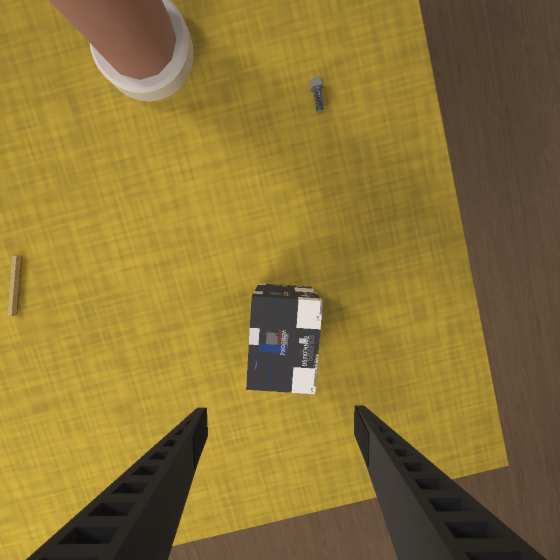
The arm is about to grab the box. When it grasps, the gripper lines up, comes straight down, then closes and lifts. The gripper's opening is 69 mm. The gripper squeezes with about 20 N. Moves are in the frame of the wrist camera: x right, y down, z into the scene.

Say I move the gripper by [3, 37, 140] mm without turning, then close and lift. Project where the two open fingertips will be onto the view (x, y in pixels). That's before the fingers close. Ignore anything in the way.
[246, 392] and [321, 391]

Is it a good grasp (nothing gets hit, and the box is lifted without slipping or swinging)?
No
